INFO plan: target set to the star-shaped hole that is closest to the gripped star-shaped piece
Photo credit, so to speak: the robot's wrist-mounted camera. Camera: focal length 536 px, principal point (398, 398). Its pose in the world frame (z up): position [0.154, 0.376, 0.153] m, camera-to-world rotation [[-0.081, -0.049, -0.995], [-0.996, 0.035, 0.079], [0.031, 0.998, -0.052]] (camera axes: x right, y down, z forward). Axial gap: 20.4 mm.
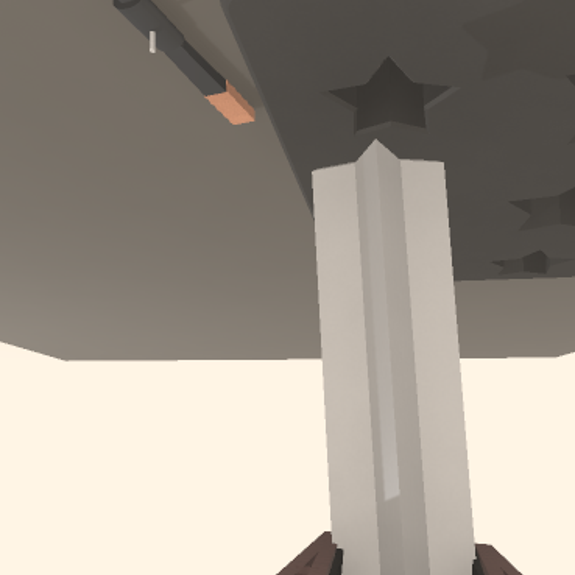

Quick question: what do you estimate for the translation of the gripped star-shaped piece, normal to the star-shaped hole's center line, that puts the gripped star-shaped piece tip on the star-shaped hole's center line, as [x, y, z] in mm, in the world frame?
[-6.1, -2.7, 0.0]

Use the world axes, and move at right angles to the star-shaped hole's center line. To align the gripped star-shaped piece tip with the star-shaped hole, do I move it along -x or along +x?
-x

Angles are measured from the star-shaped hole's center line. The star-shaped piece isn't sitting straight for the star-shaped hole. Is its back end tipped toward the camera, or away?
Toward

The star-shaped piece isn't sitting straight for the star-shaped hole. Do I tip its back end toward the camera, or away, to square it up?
Away

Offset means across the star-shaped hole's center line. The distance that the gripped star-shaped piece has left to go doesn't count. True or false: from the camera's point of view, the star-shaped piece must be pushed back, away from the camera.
True

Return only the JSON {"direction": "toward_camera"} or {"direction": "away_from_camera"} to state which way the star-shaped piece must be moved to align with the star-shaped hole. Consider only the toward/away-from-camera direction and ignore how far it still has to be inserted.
{"direction": "away_from_camera"}

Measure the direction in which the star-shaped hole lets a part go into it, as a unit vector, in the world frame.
[0.00, 0.00, -1.00]

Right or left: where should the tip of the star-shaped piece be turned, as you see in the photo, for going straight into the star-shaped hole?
right

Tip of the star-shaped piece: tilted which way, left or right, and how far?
2° to the left

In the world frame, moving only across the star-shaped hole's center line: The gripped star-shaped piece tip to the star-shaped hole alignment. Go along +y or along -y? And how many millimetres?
-y, 3 mm

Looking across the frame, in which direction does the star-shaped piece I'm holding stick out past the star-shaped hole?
To the left.

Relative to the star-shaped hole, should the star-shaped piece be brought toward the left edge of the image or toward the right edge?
It should be brought toward the right edge.

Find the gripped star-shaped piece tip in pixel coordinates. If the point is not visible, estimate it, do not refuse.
(378, 174)

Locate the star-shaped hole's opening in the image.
(390, 104)

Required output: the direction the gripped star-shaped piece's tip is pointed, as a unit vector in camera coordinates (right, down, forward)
[-0.07, -0.99, 0.10]

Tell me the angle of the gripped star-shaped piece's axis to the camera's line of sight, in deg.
61°

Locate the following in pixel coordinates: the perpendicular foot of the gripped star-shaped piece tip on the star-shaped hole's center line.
(392, 185)

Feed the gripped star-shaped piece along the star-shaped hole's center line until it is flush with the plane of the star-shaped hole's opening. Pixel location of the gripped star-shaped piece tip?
(376, 89)
